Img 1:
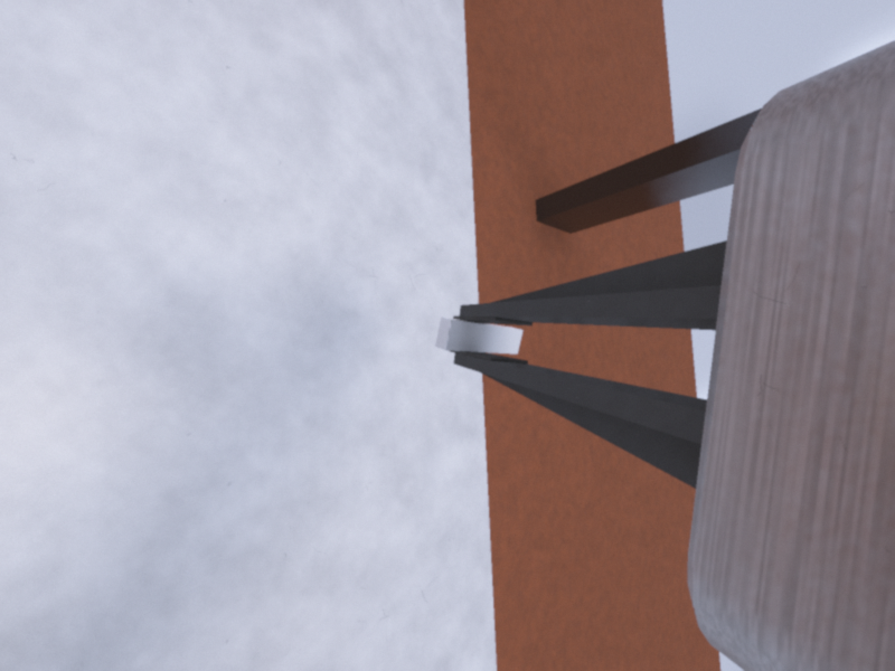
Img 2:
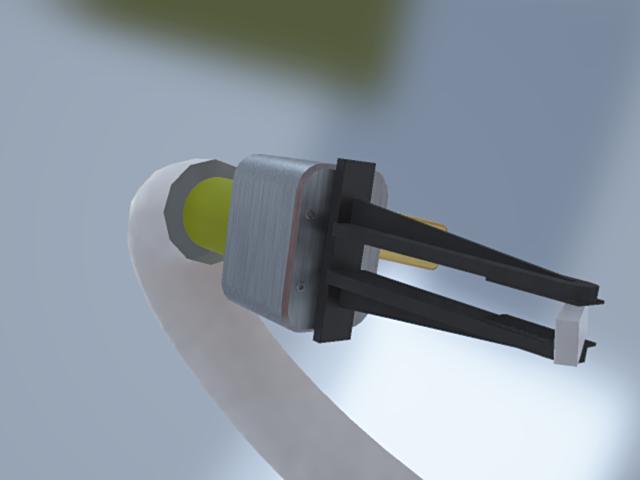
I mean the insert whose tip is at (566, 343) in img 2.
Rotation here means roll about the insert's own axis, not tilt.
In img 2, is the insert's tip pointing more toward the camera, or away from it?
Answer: Toward
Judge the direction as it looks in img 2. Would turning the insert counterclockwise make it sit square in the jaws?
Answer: No
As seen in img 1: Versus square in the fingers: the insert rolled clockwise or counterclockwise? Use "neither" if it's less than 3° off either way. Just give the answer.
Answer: Clockwise
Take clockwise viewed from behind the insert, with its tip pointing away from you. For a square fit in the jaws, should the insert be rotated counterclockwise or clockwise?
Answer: Counterclockwise
